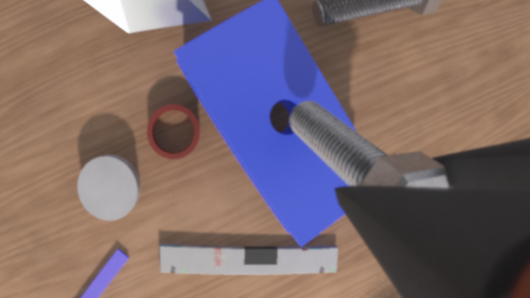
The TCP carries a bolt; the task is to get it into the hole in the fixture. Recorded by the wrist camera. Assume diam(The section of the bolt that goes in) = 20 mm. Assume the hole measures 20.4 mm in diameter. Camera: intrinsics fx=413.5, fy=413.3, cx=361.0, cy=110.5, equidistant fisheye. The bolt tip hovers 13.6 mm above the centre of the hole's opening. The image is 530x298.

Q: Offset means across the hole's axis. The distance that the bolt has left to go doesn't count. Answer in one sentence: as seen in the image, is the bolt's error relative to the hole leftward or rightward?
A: Its error is rightward.

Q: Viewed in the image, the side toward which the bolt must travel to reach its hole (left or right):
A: Left

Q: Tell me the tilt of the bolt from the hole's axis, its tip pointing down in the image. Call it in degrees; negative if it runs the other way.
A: -20

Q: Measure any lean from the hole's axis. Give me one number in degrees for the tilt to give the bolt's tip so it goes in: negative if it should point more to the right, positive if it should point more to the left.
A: -8°

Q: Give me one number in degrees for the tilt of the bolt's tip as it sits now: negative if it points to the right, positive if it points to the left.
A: +8°

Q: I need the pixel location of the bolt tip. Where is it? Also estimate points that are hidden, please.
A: [305, 117]

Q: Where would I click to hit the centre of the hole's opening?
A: [287, 116]

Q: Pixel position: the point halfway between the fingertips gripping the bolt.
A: [380, 181]

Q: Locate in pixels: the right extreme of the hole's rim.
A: [304, 117]

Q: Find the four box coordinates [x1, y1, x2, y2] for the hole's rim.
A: [269, 98, 304, 135]

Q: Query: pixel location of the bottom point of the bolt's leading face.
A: [303, 133]

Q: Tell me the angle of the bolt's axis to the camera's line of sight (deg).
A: 30

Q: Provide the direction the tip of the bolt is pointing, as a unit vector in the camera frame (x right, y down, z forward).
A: [-0.50, -0.32, 0.81]

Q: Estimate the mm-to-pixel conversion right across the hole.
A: 1.7

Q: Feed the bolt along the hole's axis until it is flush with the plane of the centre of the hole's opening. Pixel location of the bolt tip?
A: [299, 118]

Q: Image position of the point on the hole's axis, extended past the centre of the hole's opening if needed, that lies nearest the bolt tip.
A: [293, 116]

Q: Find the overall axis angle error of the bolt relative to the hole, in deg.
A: 22
